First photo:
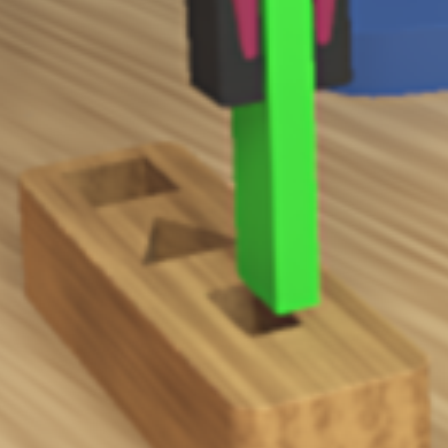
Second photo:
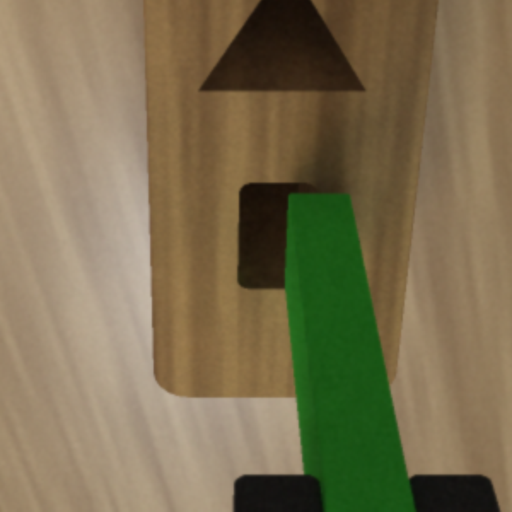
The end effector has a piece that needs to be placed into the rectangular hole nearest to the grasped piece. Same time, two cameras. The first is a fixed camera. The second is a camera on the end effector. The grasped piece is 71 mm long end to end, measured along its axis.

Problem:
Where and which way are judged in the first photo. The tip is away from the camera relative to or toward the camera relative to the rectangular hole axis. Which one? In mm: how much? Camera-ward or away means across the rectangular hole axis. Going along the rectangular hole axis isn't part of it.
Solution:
4 mm away

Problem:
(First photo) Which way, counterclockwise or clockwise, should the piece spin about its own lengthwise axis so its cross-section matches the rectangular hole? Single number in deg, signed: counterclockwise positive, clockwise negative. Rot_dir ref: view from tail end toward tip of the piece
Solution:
0
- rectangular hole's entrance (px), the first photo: (253, 308)
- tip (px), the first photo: (277, 289)
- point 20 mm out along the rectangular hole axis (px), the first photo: (249, 215)
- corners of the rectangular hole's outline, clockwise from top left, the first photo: (202, 292), (256, 280), (305, 325), (249, 338)
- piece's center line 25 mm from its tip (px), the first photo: (273, 173)
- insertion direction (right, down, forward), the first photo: [0.05, 0.97, 0.24]
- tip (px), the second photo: (316, 241)
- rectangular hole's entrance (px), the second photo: (276, 237)
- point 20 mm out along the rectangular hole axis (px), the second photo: (286, 341)
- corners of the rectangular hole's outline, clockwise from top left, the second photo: (239, 182), (317, 182), (311, 289), (237, 288)
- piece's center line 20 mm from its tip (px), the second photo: (332, 348)
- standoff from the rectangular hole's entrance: 2 mm
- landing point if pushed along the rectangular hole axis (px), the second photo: (315, 231)
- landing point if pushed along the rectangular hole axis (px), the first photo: (278, 299)
